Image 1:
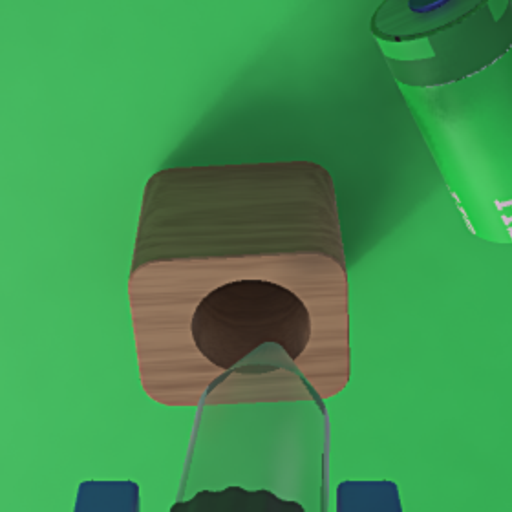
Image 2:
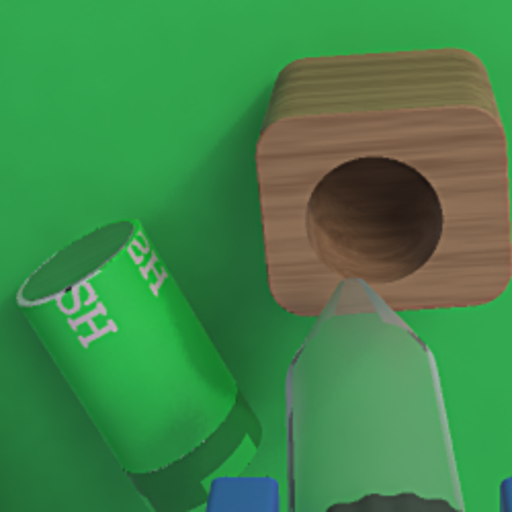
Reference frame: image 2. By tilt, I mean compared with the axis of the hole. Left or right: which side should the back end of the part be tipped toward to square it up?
Left

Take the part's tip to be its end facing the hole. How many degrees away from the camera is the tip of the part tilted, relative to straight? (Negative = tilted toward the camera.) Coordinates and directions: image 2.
-10°

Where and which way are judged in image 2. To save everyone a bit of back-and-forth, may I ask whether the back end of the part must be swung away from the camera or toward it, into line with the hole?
Toward

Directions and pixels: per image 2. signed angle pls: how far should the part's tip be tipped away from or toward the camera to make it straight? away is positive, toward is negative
+10°

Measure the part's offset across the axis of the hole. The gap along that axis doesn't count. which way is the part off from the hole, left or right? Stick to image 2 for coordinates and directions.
left

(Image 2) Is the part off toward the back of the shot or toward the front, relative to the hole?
Toward the back

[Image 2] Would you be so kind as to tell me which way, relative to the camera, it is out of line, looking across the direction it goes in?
Away from the camera
